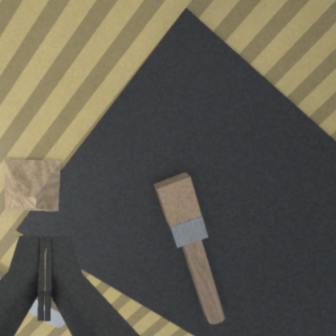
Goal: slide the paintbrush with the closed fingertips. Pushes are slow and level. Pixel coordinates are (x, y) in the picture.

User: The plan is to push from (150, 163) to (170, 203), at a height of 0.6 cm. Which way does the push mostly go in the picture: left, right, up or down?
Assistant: down

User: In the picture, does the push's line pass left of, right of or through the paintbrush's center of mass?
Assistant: Through it

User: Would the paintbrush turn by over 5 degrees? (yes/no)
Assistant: no
